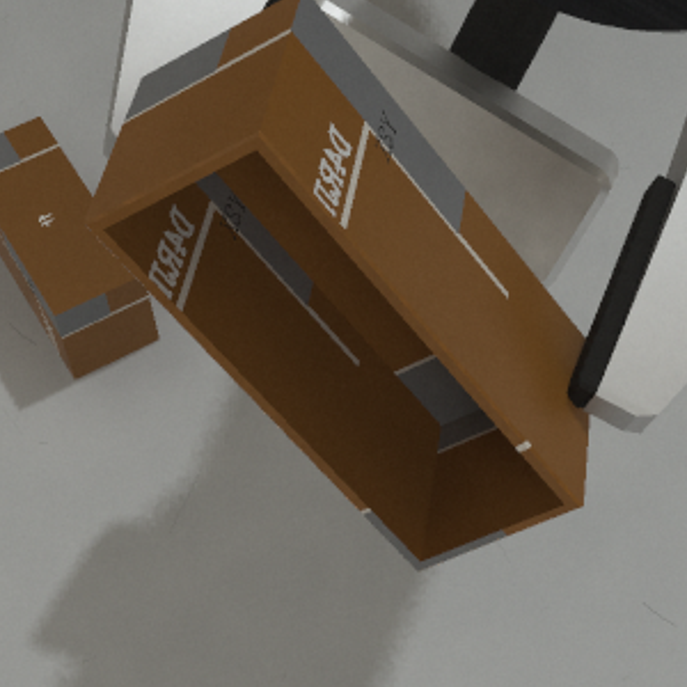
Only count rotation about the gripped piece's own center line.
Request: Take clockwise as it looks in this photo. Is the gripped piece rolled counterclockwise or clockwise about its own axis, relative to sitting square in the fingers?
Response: Clockwise
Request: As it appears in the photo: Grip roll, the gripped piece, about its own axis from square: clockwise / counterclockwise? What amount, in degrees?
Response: Clockwise, 31.7°
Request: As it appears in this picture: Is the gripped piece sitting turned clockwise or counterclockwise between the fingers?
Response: Clockwise
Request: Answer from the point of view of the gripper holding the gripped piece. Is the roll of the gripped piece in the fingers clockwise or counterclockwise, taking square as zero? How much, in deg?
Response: Counterclockwise, 31.7°
